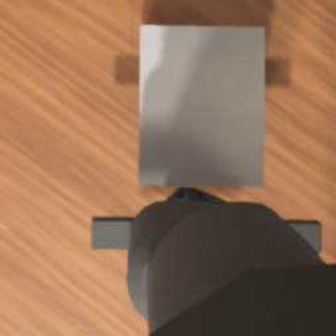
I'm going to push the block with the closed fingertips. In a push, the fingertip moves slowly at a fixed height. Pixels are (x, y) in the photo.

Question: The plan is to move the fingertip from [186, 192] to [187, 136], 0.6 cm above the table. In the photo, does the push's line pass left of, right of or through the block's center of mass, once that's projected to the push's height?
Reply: Through it

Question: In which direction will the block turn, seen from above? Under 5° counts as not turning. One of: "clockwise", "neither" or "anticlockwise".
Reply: neither
